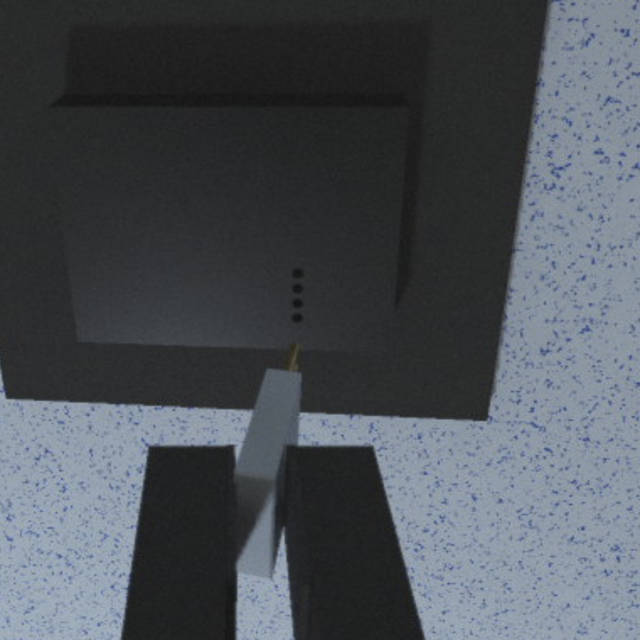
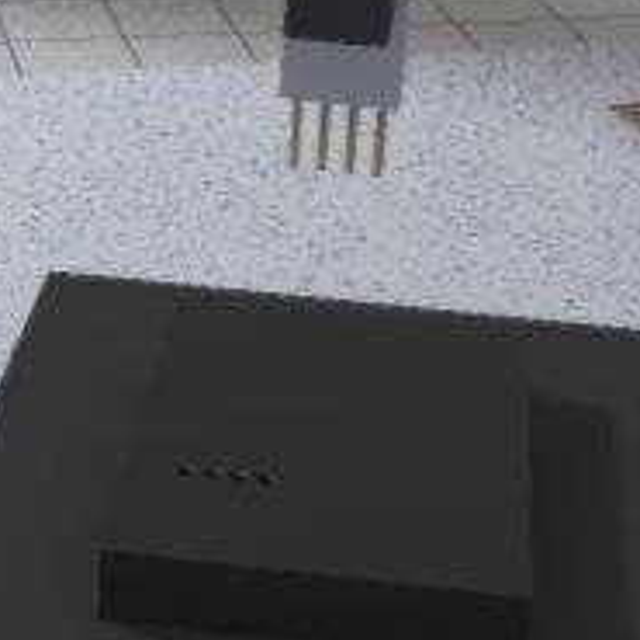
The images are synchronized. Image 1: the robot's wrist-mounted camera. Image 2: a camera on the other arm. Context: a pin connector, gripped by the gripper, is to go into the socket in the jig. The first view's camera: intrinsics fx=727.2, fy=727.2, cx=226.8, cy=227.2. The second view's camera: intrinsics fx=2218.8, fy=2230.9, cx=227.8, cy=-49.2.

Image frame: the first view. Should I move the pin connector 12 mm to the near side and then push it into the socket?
No. That move goes the wrong way. Tilt the pin connector's back end 7° right, pivoting on its tip. Shift the pin connector 12 mm to the far side. Then push it straight in.
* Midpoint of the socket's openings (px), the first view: (297, 296)
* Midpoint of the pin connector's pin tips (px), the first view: (292, 377)
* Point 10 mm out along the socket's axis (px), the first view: (296, 321)
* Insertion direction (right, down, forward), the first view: [0.11, -0.41, 0.91]
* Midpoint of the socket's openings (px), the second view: (224, 475)
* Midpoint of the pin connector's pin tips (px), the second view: (334, 170)
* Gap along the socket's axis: 45 mm
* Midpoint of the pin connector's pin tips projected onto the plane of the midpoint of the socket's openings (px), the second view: (313, 485)
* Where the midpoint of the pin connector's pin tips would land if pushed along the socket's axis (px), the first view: (298, 245)
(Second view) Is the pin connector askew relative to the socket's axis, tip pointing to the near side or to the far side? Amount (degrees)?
7° to the near side
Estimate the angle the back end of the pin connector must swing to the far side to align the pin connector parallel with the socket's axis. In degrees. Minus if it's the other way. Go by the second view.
-7
